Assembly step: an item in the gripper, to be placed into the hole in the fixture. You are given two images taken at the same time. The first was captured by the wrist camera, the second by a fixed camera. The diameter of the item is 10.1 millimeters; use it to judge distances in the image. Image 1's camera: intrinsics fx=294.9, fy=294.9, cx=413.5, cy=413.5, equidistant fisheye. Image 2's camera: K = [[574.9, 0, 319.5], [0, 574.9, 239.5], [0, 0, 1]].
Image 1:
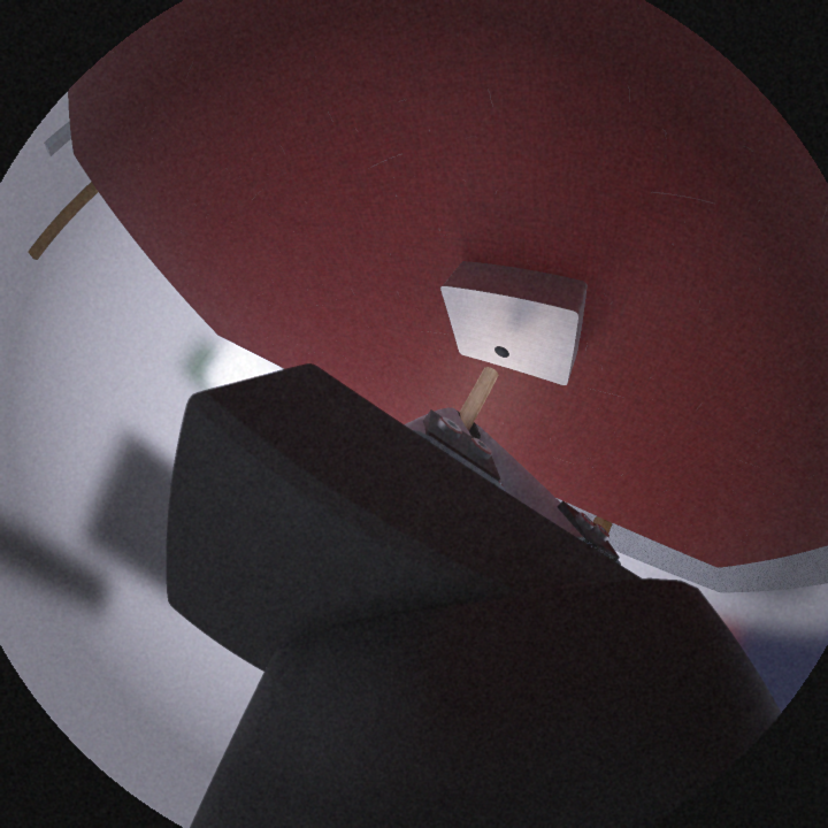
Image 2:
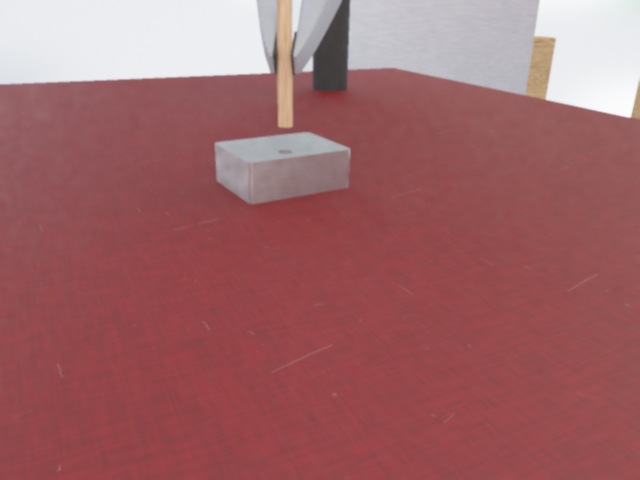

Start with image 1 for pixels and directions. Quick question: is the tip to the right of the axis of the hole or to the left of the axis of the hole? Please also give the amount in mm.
0.0 mm

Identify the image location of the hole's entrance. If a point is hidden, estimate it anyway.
(501, 352)

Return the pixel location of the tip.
(491, 372)

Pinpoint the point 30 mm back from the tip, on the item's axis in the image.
(470, 410)

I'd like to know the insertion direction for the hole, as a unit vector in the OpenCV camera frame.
[0.51, -0.80, 0.30]

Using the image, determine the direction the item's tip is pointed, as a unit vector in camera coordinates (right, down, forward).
[0.51, -0.80, 0.30]

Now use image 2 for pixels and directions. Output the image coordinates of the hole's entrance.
(285, 151)

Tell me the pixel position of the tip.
(285, 126)

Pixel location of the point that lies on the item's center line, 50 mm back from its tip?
(284, 50)

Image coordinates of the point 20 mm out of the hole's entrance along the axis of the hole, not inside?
(285, 123)

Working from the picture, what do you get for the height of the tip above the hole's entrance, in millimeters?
18.3 mm

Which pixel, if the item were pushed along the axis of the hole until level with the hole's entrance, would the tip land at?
(285, 151)

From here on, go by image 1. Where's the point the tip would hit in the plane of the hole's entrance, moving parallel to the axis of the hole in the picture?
(501, 352)
